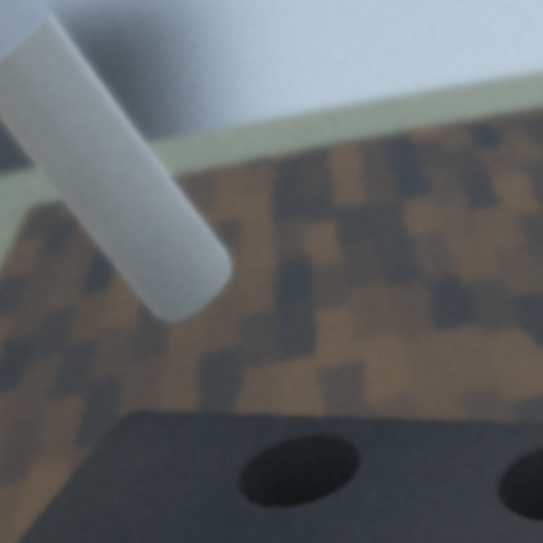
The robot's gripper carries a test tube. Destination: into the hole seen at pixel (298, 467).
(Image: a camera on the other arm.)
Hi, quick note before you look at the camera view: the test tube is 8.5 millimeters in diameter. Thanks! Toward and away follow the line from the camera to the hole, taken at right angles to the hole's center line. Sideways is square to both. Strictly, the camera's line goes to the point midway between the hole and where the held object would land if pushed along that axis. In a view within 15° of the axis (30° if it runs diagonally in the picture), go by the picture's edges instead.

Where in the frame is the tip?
(196, 291)
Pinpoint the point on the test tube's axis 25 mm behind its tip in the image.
(30, 72)
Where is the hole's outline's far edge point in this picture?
(288, 436)
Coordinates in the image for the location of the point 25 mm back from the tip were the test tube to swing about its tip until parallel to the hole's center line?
(133, 22)
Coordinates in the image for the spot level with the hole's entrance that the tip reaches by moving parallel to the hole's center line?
(231, 415)
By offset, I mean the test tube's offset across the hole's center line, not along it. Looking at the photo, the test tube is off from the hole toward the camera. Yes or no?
No
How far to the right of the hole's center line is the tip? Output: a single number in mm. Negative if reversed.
-4.6
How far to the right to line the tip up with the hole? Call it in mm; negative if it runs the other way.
4.6
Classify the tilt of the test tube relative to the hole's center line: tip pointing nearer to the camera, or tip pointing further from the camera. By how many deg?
0°
